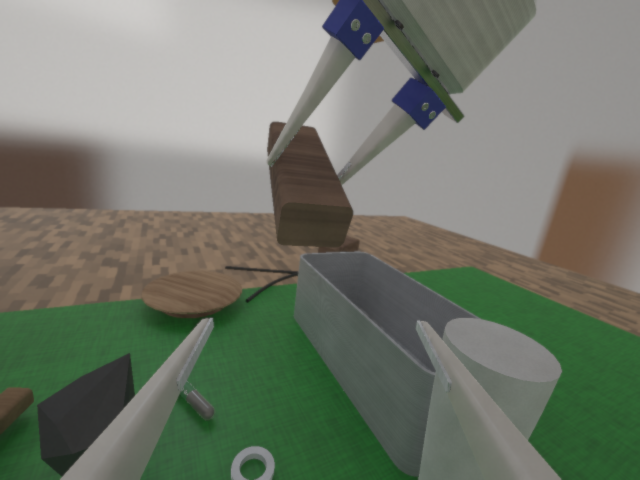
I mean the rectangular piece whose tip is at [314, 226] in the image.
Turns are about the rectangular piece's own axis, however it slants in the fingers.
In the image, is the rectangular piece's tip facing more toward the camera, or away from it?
toward

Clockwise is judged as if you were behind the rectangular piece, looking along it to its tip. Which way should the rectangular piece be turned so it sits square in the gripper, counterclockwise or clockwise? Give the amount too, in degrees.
28.4 degrees counterclockwise

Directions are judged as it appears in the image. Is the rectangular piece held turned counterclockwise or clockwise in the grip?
counterclockwise
